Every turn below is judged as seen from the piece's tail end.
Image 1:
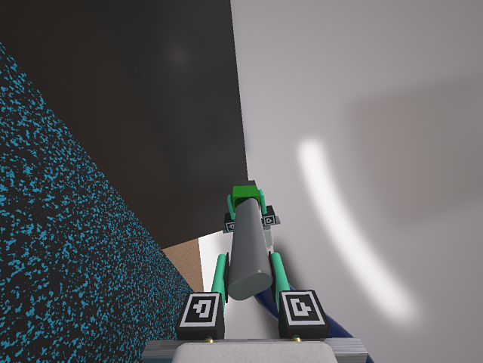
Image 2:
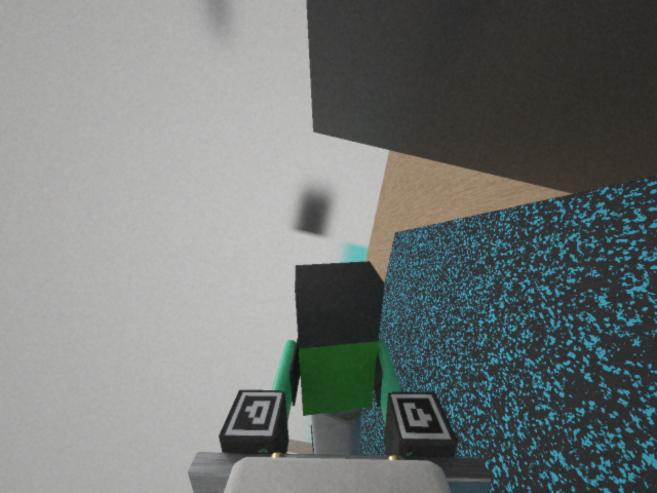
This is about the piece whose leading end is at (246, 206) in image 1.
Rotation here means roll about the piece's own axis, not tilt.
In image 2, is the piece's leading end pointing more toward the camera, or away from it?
Toward
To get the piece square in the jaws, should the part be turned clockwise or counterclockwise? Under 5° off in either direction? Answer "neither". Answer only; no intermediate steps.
Clockwise
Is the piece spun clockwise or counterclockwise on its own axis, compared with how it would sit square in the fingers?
Counterclockwise
